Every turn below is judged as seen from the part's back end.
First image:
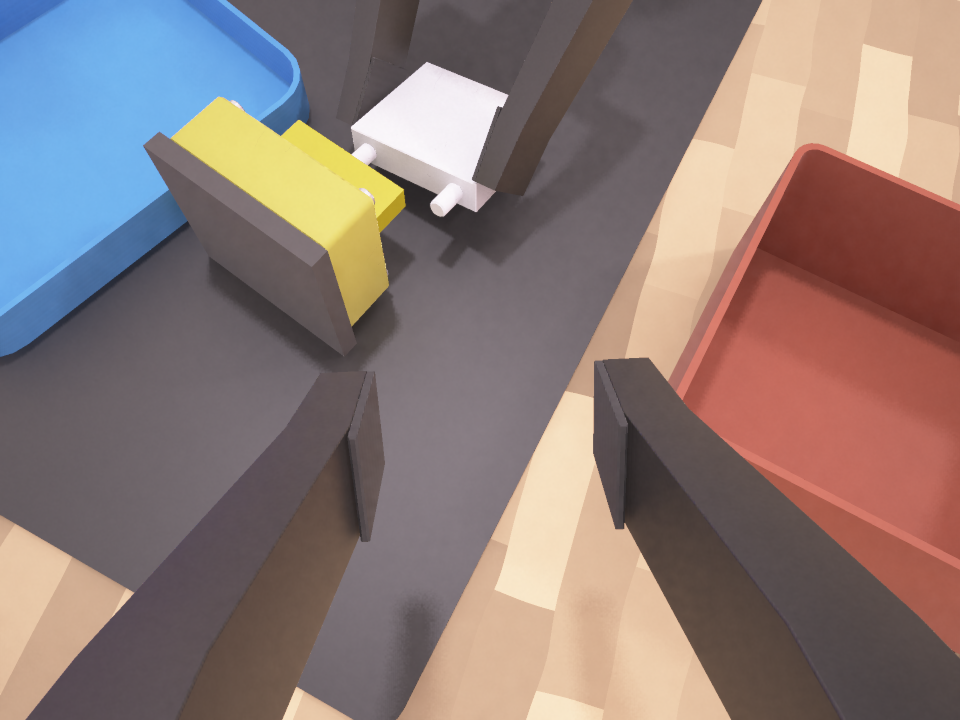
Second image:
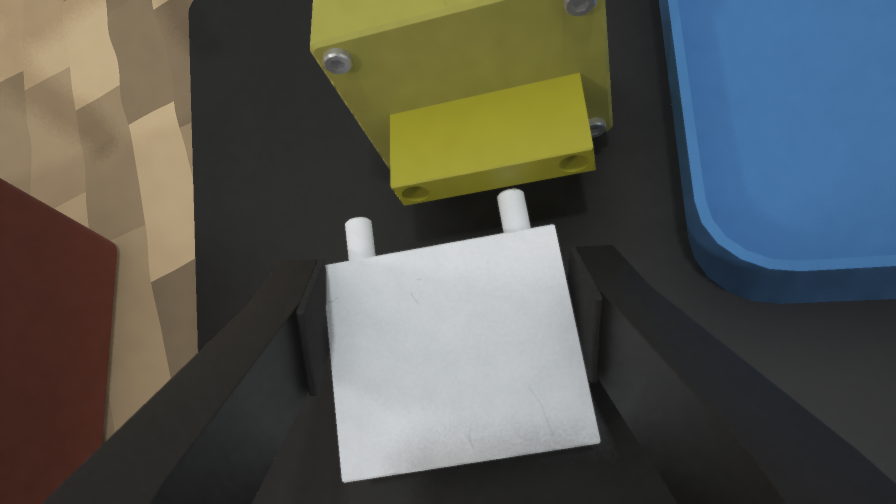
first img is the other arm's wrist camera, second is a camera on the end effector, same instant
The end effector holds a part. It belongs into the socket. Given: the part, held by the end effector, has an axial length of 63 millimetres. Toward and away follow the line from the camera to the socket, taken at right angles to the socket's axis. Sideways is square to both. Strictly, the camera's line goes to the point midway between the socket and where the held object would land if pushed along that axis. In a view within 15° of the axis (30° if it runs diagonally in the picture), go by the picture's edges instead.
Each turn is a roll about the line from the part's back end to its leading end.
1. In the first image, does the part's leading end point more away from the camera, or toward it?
Toward
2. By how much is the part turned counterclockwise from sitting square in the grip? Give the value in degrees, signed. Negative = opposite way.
+6
